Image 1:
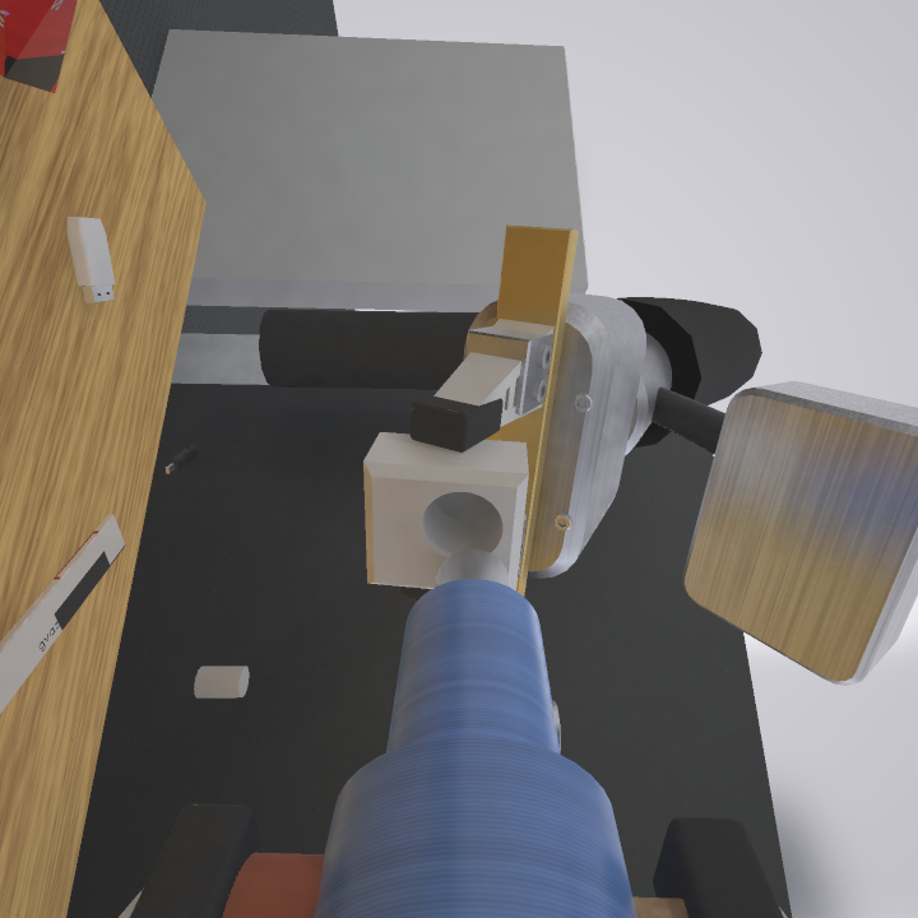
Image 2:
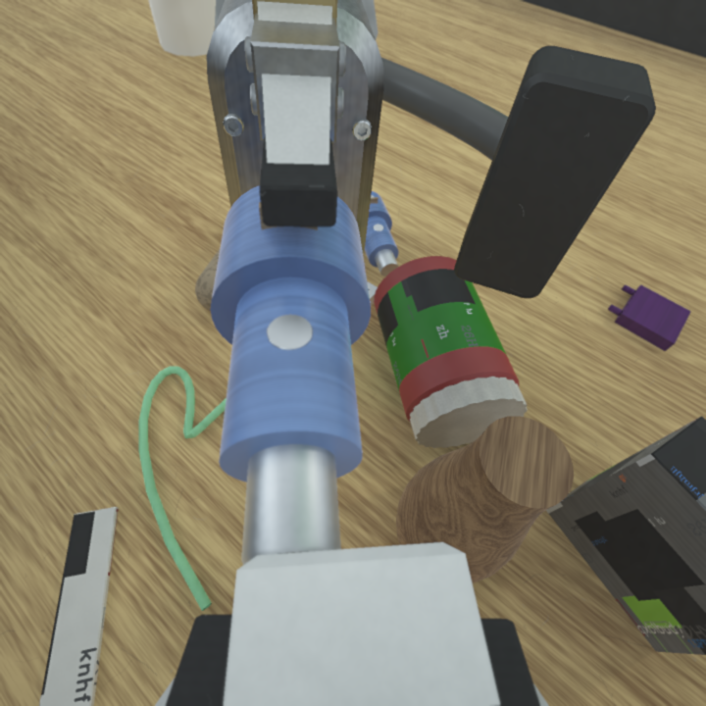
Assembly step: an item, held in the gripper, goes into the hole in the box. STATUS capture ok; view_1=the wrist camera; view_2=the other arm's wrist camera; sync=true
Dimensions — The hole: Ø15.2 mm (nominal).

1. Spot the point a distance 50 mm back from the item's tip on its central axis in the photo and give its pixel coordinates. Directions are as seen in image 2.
(292,301)
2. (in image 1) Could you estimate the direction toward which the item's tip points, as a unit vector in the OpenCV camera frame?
[0.02, -0.42, 0.91]
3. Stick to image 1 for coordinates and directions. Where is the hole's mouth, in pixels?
(462,527)
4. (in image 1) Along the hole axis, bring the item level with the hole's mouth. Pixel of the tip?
(472,575)
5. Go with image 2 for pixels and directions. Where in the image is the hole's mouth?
(367,565)
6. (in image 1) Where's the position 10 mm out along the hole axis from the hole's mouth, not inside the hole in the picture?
(457,559)
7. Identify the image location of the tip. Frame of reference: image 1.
(472,577)
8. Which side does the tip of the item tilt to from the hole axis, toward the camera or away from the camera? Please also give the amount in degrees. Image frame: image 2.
away, 3°
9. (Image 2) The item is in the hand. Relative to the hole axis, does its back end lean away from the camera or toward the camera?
toward
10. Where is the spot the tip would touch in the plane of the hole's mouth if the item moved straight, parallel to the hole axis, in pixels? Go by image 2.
(292,566)
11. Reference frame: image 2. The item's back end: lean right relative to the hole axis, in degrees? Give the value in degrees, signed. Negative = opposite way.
-1
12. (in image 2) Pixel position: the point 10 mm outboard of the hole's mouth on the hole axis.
(361,497)
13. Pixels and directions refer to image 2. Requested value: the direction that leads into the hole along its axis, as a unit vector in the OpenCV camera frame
[0.07, 0.75, -0.66]
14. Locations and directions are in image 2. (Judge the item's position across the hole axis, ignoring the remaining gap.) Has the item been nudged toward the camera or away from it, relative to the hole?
Toward it
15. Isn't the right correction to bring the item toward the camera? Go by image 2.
No
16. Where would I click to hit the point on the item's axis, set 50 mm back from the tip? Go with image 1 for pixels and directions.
(473,875)
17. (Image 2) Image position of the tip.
(292,562)
